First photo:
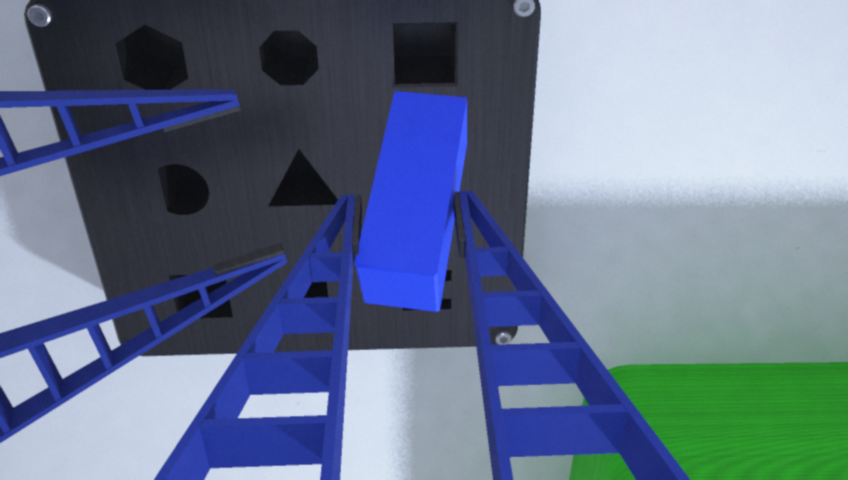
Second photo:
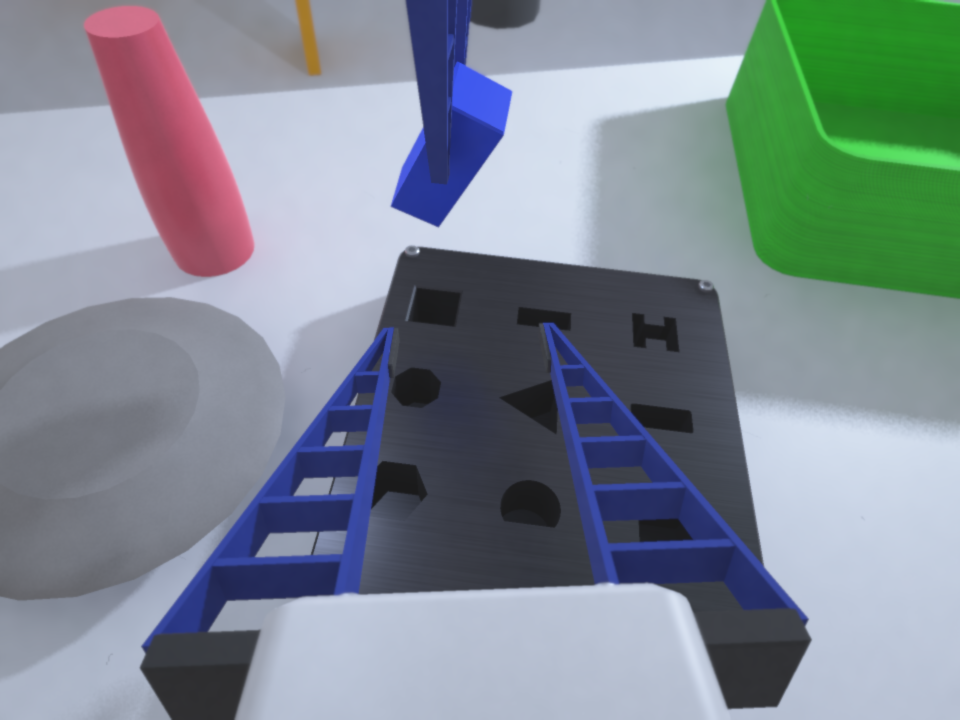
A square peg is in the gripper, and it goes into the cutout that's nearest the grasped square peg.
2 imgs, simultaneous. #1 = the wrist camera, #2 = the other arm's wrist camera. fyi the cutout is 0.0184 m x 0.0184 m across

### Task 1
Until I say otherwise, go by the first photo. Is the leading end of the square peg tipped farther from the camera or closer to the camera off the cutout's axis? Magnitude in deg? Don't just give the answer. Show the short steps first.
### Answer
Leading end at [432, 116]
30 mm back along its center line: [411, 220]
If it were straight, that would be at [438, 178]
The difference has a component of 47.2 px farther from the camera
At about 3.98 px/mm, that's 47.2 / 3.98 = 11.9 mm
Its rear end leans asin(11.9 / 30) = 23° that way, so its leading end points closer to the camera
So: 23° closer
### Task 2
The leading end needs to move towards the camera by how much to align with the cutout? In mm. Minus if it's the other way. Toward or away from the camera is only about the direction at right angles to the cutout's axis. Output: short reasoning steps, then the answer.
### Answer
The first photo: leading end at [432, 116], cutout at [424, 55]
The second photo: leading end at [419, 198], cutout at [434, 305]
Let g be the gap along the axis, d the offset away from the first photo's camera, and s the offset to the right in the first photo
s ≈ 0.5 mm
In the first photo it looks 14.4 mm out along the axis: 0.36 g + 0.93 d = 14.4
In the second photo it looks 35.3 mm out along the axis: 0.67 g - 0.07 d + 0.73 s = 35.3
Solving: g = 51.7 mm, d = -4.5 mm
So: -4.5
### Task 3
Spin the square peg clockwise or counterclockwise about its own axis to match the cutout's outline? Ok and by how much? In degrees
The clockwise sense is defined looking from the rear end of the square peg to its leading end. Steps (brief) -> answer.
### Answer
Across its leading end, its midline runs from [400, 113] to [464, 119]
Matched to the cutout, that would run from [400, 113] to [464, 119]
So it's rolled about 0°
So: 0°
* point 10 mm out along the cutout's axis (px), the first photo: [425, 68]
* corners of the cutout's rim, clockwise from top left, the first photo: [392, 25], [456, 24], [455, 84], [394, 85]
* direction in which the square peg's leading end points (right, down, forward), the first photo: [0.16, -0.84, 0.51]
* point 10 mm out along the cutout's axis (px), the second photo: [434, 287]
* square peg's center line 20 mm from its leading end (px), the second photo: [442, 161]
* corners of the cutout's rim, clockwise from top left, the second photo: [416, 286], [460, 291], [454, 325], [407, 319]
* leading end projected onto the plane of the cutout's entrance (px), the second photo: [423, 303]
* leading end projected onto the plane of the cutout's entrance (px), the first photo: [424, 41]
